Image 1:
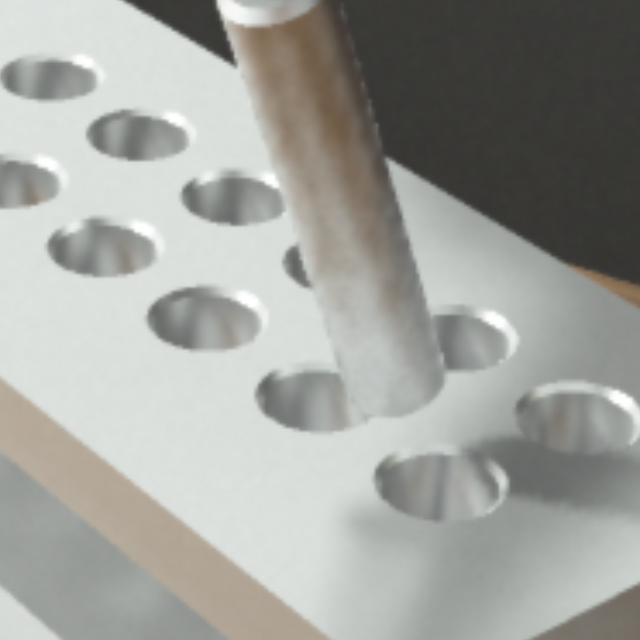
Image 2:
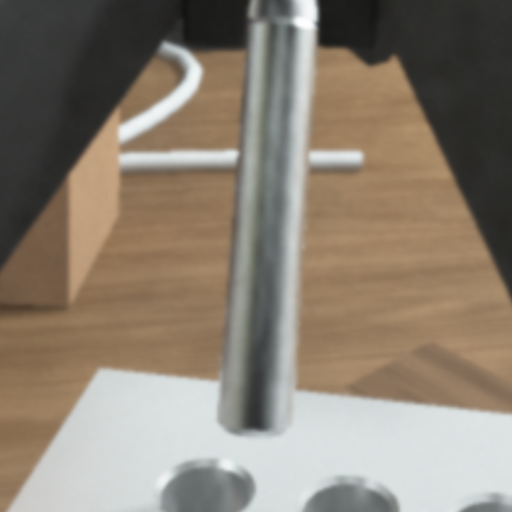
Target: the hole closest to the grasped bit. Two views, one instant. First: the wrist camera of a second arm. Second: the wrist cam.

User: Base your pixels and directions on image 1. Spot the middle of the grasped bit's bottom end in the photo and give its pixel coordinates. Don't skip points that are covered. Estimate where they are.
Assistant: [398, 386]

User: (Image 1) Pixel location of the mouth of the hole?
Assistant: [440, 481]

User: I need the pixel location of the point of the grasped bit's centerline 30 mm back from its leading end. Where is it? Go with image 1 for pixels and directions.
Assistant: [301, 74]

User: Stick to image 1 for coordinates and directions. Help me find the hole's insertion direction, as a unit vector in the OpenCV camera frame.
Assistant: [0.00, 0.80, 0.59]

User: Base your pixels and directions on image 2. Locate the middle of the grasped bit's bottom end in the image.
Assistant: [254, 430]

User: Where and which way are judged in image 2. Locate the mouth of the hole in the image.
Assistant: [205, 489]

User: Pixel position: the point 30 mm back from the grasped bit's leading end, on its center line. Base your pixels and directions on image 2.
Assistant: [277, 100]

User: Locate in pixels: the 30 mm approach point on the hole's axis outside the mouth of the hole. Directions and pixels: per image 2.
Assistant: [209, 180]

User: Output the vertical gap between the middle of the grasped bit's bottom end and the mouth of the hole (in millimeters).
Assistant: 6 mm

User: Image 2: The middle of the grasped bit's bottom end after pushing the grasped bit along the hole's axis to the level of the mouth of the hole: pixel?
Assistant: [253, 492]

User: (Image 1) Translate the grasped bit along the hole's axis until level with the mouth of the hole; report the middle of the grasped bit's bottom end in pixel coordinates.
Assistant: [393, 455]

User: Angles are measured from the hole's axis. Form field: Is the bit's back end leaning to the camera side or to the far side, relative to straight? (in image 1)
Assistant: The back end leans 14.8° to the camera side.

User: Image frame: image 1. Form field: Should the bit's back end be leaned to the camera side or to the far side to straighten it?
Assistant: The back end should be leaned 14.8° to the far side.

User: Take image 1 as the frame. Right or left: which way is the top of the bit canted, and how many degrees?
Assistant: Left, 13.9 degrees

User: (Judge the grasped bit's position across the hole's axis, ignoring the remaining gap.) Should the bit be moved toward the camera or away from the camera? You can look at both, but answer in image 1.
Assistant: toward the camera

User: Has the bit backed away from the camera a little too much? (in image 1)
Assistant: Yes
